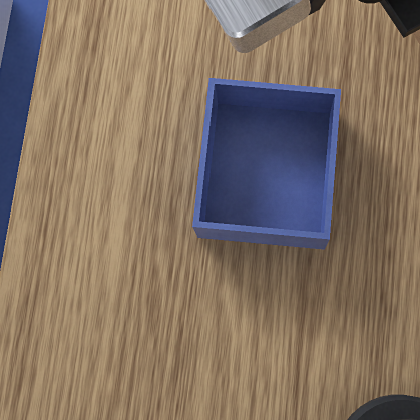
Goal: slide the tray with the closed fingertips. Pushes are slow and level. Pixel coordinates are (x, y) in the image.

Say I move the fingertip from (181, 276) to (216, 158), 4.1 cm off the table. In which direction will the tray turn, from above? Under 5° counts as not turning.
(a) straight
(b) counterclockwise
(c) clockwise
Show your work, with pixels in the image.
In the image, it goes mostly up.
The center of mass is at (267, 166). Projected to the push's height, it's at (268, 159).
The push's line passes left of the center of mass.
Pushing up, left of the center of mass, turns it clockwise.
Answer: c
